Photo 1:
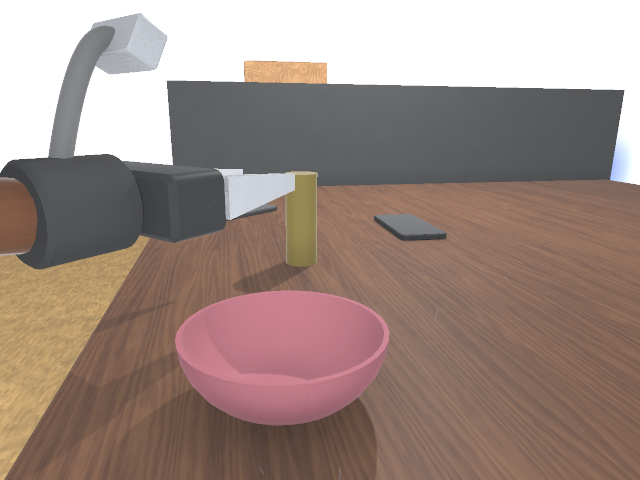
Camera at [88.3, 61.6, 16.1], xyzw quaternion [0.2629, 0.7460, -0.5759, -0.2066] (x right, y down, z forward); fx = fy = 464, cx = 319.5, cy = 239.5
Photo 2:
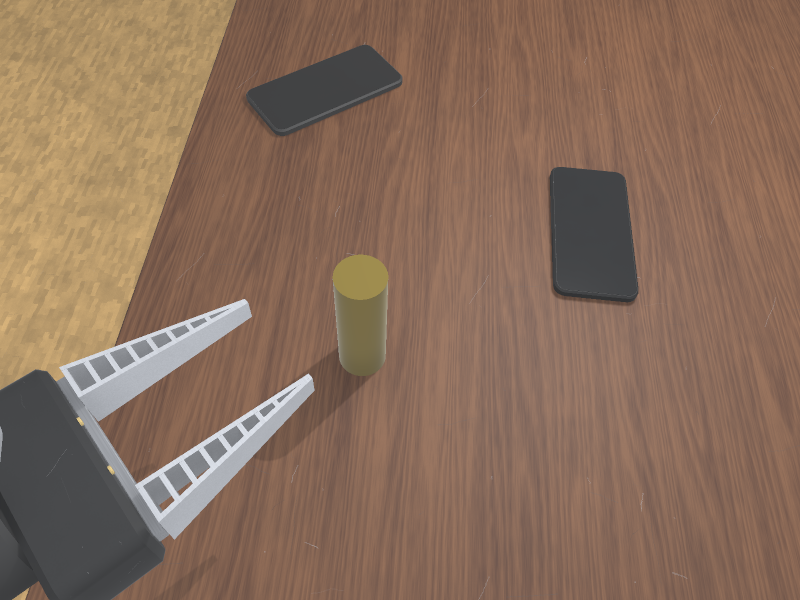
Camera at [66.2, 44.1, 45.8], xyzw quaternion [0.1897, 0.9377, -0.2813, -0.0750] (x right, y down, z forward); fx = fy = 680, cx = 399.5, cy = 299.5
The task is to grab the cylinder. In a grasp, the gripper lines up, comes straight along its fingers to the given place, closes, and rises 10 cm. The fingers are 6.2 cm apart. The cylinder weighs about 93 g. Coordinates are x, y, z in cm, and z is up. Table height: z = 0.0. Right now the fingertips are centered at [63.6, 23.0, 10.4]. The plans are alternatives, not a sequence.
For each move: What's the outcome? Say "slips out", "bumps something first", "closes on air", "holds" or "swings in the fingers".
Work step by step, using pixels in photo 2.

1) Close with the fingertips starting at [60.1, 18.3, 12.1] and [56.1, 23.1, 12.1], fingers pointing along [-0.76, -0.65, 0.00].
Open fingertips: [306, 252] and [395, 290]
Their height above the table: 12.1 cm
Way in: clear.
Between the pads: nothing. They close 1.0 cm to the side of it.
Answer: closes on air

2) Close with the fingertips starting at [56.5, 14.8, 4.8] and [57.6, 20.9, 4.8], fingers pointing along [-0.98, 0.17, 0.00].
Open fingertips: [345, 262] and [361, 332]
Their height above the table: 4.8 cm
Way in: a finger hits the cylinder at [342, 330].
Answer: bumps something first

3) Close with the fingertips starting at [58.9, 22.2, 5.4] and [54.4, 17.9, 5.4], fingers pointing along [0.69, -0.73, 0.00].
Open fingertips: [350, 348] and [387, 281]
Their height above the table: 5.4 cm
Way in: clear.
The fingers overlap it by 1.4 cm from their tips.
Width at the pads: 3.4 cm
Once gripped, the pads press on it about 15° from head-on.
Weight: about 93 g
Center of mass: [361, 319]
The pads can hold that.
Answer: holds

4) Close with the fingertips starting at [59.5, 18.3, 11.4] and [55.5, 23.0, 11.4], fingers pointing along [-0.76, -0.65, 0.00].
Open fingertips: [316, 255] and [404, 292]
Their height above the table: 11.4 cm
Way in: clear.
Between the pads: nothing. They close 0.3 cm to the side of it.
Answer: closes on air
